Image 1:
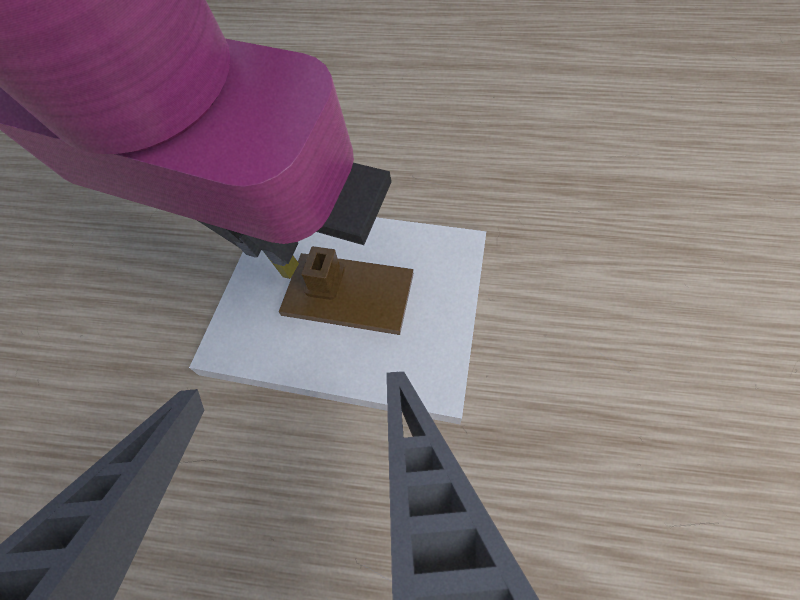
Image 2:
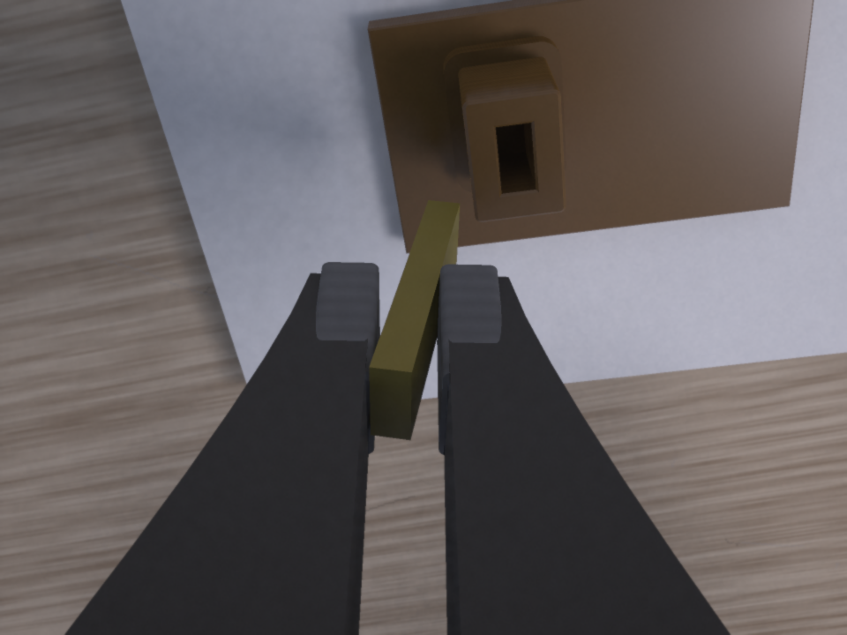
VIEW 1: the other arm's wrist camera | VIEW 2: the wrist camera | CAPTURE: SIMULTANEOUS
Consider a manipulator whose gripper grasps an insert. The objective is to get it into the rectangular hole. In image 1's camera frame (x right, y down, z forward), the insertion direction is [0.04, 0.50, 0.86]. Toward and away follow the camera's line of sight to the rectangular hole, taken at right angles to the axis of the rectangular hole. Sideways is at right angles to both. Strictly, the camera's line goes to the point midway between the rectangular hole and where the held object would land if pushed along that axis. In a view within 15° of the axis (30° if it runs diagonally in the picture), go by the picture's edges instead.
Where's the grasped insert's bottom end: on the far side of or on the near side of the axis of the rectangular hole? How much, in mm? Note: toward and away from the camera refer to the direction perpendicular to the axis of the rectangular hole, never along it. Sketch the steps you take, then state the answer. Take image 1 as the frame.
Image 1: tip at [290, 270], rectangular hole at [318, 261]
Image 2: tip at [442, 231], rectangular hole at [516, 160]
Let g be the gap along the axis, d the offset away from image 1's camera, and s the offset to the right in image 1
s ≈ -13.3 mm
In image 1 it looks 0.0 mm out along the axis: 0.61 g + 0.79 d + 0.04 s = 0.0
In image 2 it looks 6.6 mm out along the axis: 0.4 g - 0.81 d - 0.42 s = 6.6
Solving: g = 1.5 mm, d = -0.5 mm
Answer: 0.5 mm to the near side
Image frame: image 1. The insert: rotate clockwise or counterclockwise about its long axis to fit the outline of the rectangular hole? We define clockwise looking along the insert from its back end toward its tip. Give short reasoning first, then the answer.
Across its tip, its midline runs from [286, 278] to [295, 262]
Matched to the rectangular hole, that would run from [287, 278] to [293, 262]
So it's rolled about 9° clockwise
Answer: counterclockwise
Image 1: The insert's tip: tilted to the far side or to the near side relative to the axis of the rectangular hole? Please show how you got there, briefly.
Tip at [290, 270]
10 mm back along its center line: [281, 257]
If it were straight, that would be at [285, 257]
The difference has a component of 1.8 px to the far side
At about 1.78 px/mm, that's 1.8 / 1.78 = 1.0 mm
Its back end leans asin(1.0 / 10) = 6° that way, so its tip points to the near side
Answer: near side
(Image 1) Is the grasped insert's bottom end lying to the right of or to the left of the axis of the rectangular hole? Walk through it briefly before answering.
Tip at [290, 270], rectangular hole at [318, 261]
Gap along the axis ≈ 1.6 mm
Pushed straight in, it lands at [291, 272]
Its miss has a component of 28.8 px left
Scale that way ≈ 2.17 px/mm
Offset = 28.8 / 2.17 = 13.3 mm
Answer: left
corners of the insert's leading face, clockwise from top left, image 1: [291, 262], [299, 263], [290, 279], [282, 277]
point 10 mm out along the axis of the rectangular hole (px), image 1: [313, 248]
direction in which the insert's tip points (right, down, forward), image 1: [0.21, 0.52, 0.83]
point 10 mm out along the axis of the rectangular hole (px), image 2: [524, 193]
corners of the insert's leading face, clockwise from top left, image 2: [428, 200], [459, 203], [456, 261], [426, 258]
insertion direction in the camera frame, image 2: [0.00, -0.56, 0.83]
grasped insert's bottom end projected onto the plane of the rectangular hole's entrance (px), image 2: [442, 226]
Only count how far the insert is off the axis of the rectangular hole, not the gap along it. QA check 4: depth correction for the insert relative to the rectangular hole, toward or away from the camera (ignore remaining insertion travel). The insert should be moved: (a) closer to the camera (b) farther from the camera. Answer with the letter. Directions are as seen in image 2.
a
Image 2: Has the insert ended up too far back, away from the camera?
Yes
